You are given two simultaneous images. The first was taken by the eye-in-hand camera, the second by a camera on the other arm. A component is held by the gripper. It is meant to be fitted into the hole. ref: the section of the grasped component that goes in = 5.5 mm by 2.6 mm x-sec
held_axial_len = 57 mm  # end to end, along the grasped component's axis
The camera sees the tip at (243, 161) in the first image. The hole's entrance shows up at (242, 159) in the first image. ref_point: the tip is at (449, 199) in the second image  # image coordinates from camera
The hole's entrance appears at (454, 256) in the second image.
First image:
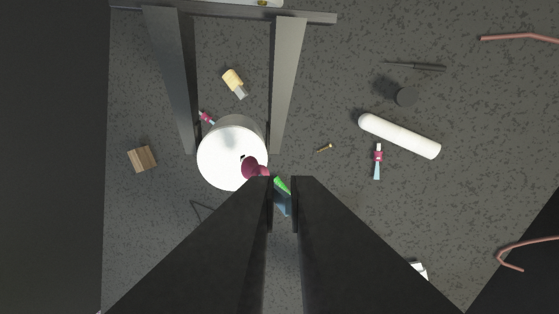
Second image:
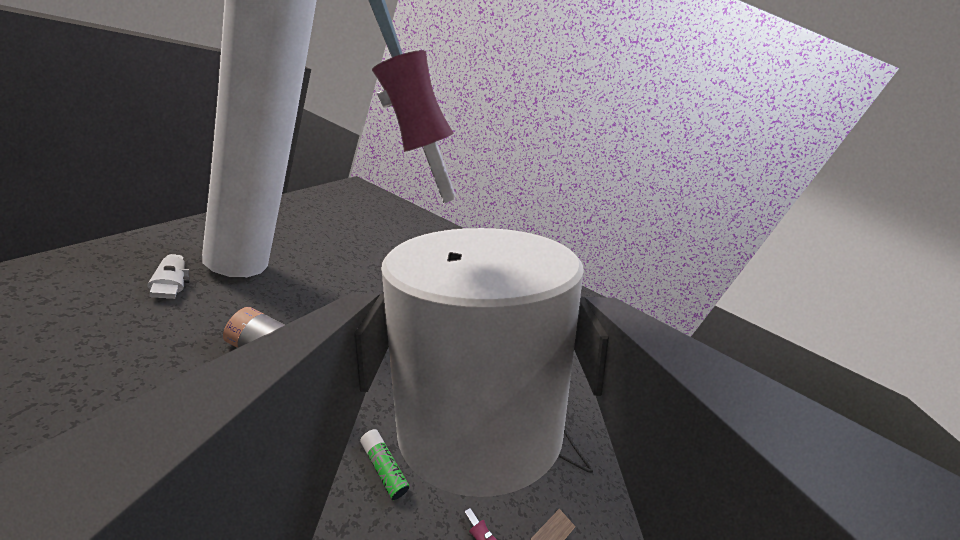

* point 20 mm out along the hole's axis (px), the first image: (242, 170)
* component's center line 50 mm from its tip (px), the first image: (281, 199)
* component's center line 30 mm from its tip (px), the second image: (392, 41)
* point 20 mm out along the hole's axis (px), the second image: (453, 167)
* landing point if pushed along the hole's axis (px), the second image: (451, 262)
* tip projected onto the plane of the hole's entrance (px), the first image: (243, 153)
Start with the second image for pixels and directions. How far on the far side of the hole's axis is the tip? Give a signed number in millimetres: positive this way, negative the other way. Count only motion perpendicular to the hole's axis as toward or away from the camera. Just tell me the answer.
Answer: -3.4
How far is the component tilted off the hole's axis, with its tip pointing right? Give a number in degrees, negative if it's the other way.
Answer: 19
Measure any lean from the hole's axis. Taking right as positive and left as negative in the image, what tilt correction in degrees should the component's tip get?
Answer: -19°
